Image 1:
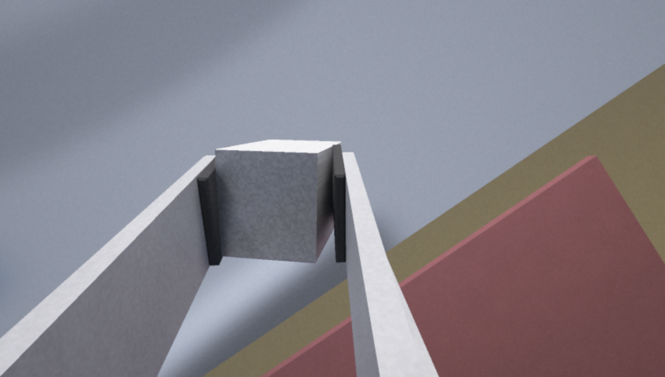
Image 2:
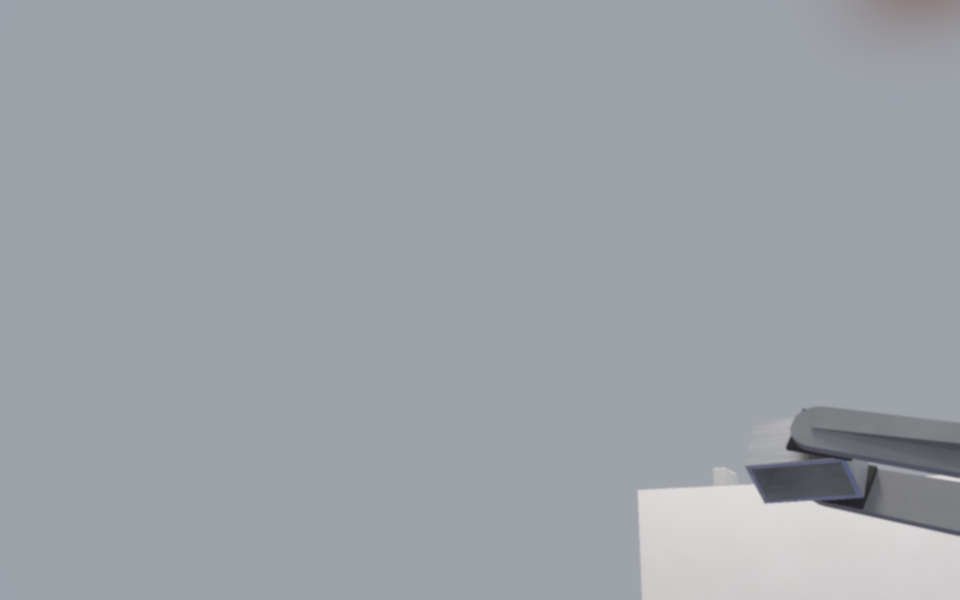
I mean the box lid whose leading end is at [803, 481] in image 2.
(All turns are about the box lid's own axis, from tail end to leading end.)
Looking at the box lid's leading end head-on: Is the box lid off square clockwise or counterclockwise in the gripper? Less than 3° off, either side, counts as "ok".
Counterclockwise
